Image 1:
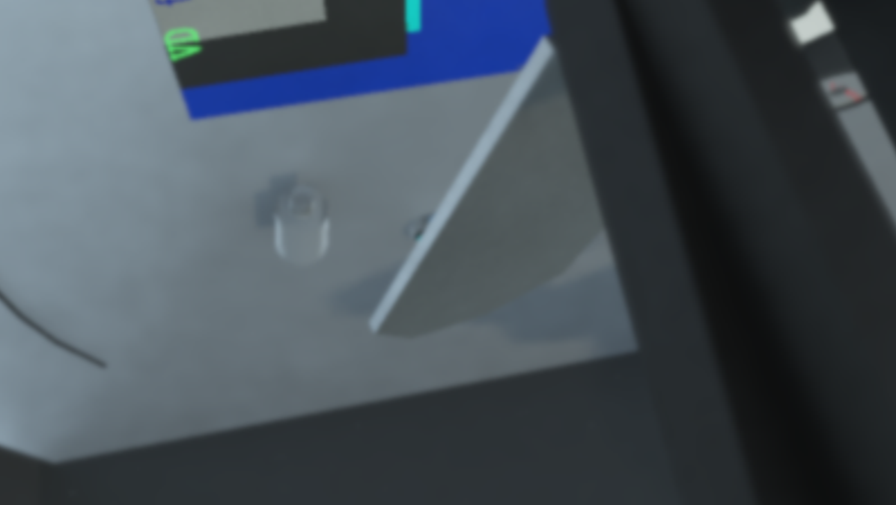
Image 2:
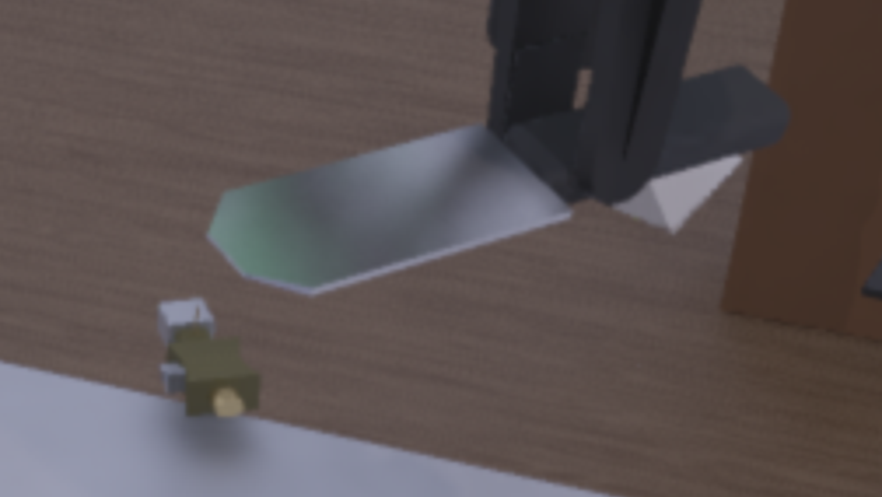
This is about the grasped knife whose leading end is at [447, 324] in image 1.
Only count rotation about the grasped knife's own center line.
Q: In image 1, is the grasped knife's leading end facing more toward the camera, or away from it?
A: Away

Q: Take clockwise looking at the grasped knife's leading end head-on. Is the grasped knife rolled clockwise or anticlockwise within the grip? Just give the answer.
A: Clockwise

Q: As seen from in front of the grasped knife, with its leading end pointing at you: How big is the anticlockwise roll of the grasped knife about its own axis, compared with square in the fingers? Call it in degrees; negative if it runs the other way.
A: -16
